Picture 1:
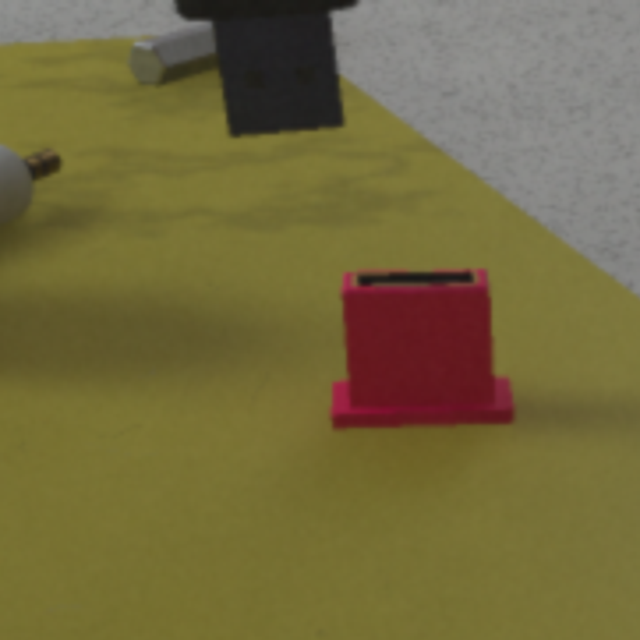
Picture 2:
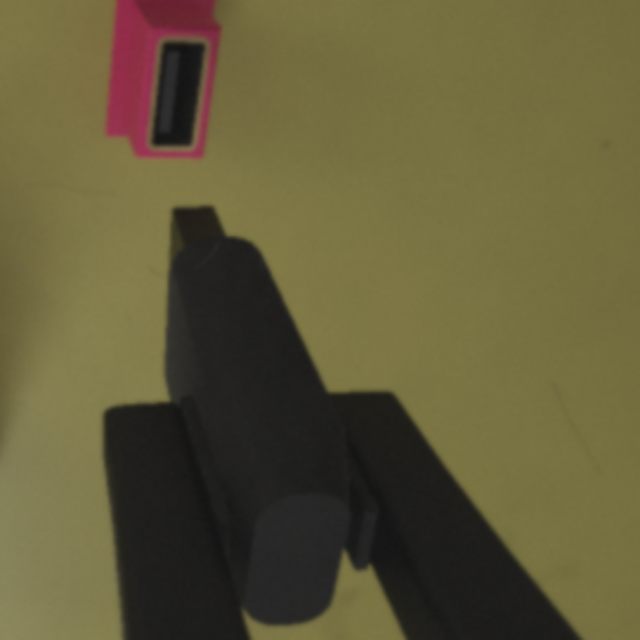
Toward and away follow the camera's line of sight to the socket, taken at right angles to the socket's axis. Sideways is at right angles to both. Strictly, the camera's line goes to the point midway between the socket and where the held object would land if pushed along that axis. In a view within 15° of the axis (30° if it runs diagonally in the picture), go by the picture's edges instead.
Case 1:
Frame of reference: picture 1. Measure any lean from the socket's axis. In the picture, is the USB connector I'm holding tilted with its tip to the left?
No
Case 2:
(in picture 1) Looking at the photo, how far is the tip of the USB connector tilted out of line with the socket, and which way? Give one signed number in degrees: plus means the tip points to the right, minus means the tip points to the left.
3°
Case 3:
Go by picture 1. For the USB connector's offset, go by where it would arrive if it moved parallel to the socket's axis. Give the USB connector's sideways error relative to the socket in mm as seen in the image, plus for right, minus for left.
-12.4 mm
